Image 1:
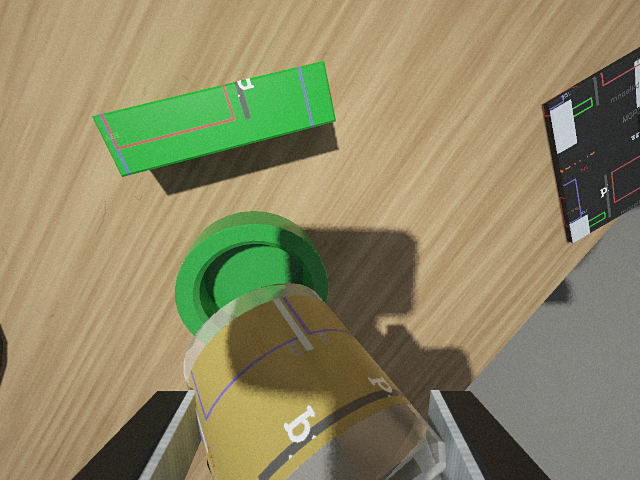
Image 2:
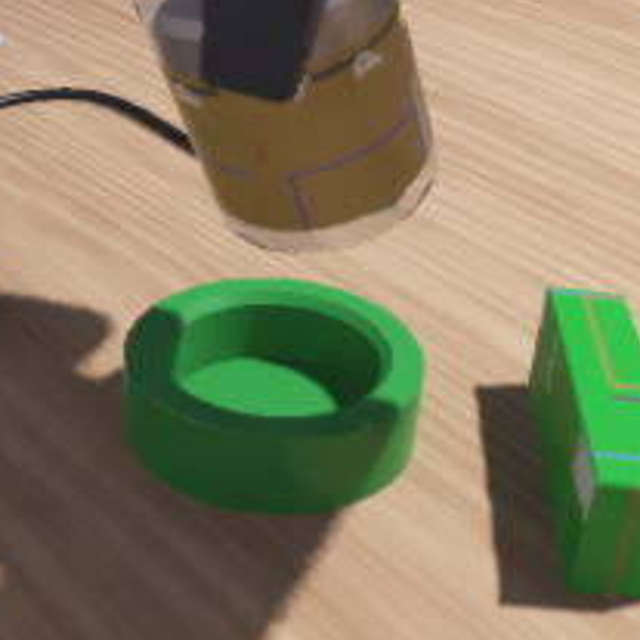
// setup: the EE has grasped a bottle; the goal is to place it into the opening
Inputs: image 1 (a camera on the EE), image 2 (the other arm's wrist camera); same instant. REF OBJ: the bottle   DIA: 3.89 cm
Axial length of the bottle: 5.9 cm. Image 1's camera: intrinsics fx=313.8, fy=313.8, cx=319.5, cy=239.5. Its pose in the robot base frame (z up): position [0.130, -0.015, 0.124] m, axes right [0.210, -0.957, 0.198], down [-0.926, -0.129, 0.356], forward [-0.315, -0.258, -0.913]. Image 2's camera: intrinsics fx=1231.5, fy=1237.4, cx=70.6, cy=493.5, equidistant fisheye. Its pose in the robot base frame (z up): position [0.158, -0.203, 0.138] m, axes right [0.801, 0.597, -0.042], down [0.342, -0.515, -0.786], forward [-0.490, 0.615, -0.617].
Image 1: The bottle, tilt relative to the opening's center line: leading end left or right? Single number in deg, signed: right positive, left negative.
-21
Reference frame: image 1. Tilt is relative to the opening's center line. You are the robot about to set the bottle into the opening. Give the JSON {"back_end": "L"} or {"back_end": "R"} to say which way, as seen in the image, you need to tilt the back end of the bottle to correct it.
{"back_end": "L"}
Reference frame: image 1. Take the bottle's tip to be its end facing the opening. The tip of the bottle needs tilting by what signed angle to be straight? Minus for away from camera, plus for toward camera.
-12°
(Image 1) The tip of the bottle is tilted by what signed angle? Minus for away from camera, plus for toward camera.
+12°
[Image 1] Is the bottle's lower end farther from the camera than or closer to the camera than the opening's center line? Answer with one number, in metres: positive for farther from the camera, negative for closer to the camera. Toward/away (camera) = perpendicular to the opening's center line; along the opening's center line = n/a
-0.0084
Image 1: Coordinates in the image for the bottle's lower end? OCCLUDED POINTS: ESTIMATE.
(259, 338)
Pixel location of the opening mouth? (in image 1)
(255, 295)
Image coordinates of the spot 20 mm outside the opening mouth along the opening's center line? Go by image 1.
(256, 327)
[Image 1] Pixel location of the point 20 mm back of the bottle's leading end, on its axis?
(294, 401)
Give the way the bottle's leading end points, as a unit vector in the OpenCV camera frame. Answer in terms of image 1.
[-0.52, -0.49, 0.70]
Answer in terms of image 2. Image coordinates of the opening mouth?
(274, 348)
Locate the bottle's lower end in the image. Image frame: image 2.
(328, 181)
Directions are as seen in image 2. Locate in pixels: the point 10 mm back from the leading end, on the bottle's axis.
(314, 137)
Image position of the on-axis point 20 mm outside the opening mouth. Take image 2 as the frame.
(280, 253)
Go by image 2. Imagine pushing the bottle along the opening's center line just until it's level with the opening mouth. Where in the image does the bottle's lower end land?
(315, 360)
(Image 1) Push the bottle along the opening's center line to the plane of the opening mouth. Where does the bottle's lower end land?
(257, 276)
